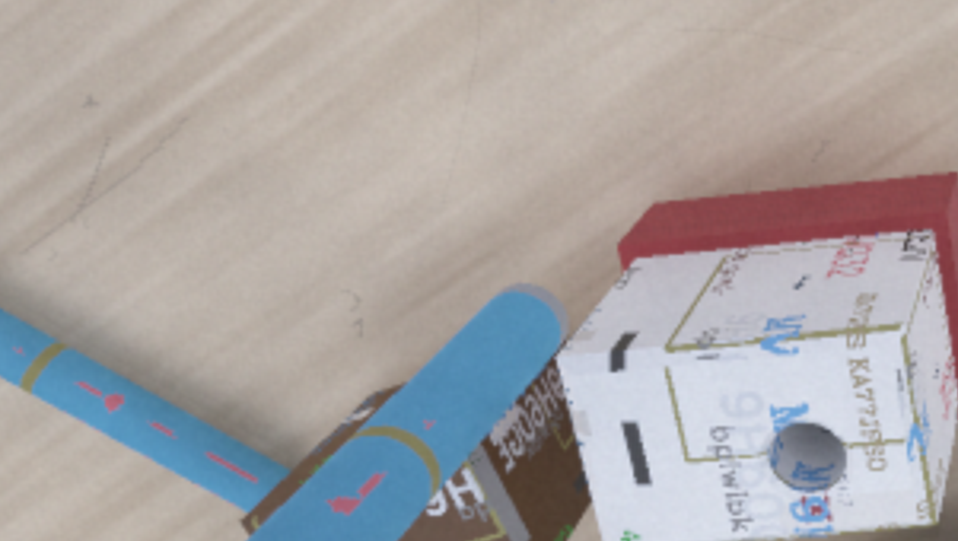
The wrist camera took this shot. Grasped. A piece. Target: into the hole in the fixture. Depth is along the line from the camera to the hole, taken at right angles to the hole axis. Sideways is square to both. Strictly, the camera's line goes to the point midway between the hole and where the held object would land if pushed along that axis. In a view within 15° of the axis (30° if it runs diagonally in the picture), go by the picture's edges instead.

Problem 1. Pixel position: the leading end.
(528, 320)
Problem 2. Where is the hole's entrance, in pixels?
(806, 461)
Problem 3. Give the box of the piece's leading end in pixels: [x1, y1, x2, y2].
[489, 283, 568, 356]
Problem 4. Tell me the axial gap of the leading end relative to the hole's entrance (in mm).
10
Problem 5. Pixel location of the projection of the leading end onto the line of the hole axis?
(790, 503)
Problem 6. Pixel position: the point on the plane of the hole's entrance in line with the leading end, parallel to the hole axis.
(559, 286)
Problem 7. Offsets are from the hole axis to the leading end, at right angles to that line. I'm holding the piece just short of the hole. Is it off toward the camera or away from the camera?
It's off toward the camera.
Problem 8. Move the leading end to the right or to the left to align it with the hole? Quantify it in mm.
35 mm right
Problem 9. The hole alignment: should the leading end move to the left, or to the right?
Right
